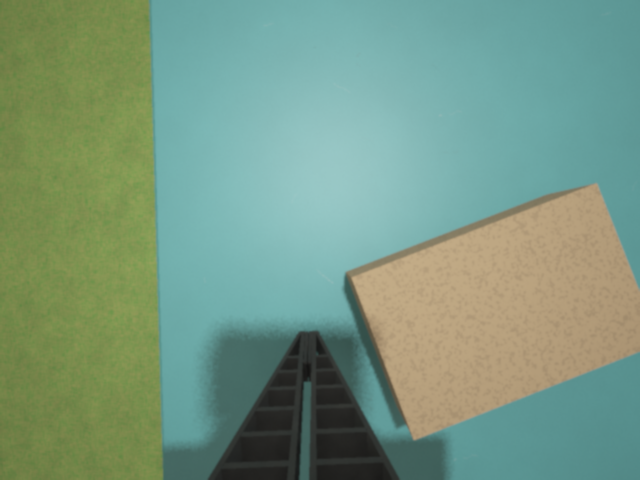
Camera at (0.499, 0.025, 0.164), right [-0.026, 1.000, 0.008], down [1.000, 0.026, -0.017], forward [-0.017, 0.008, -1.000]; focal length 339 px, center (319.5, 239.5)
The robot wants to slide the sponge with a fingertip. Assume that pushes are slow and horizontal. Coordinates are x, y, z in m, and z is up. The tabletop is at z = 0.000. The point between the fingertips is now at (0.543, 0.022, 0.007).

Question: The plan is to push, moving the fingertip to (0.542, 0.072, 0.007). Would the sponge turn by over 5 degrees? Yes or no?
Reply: Yes

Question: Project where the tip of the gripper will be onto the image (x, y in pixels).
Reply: (417, 341)

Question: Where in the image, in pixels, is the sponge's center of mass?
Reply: (487, 304)

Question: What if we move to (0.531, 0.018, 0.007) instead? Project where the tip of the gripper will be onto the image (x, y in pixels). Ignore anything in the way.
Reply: (300, 313)
